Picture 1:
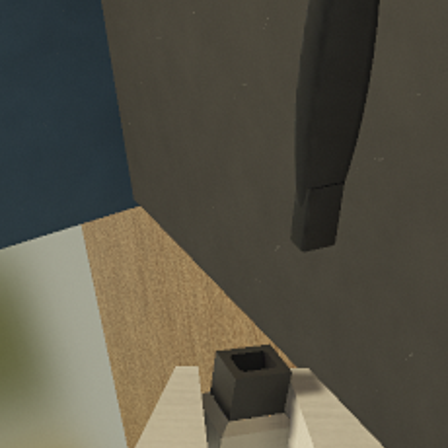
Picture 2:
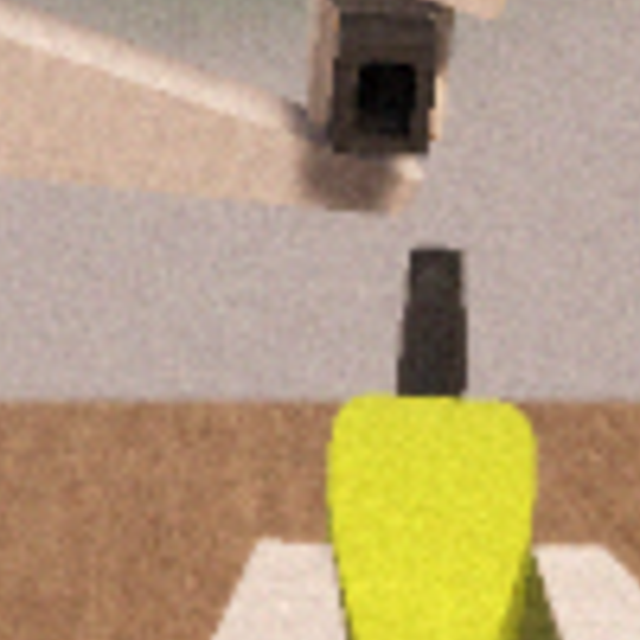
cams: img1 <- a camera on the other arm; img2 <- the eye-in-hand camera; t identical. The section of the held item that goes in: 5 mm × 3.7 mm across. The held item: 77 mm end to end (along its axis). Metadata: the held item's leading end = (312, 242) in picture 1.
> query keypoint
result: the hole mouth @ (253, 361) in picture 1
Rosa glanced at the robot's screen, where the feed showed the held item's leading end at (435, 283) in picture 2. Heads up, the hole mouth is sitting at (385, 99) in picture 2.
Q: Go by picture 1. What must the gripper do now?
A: Swing the held item's rear end 3° to the right and 7° away from the viewer, pivoting on its tip. Shift the held item 4.7 mm to the left and 6.8 mm toward the viewer. Then slide it straight in.
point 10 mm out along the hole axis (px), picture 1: (264, 296)
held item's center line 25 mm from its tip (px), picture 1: (338, 47)
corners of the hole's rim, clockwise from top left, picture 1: (228, 355), (265, 350), (278, 367), (240, 372)
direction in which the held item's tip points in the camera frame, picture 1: [0.04, 0.76, 0.65]
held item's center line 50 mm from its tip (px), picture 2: (425, 539)
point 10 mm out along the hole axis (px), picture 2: (391, 146)
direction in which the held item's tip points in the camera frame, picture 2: [0.11, -0.35, 0.93]
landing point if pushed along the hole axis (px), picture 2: (423, 204)
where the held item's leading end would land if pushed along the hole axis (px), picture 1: (292, 341)
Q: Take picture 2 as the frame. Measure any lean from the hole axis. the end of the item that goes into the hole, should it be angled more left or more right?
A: left
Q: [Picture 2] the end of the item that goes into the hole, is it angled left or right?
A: right
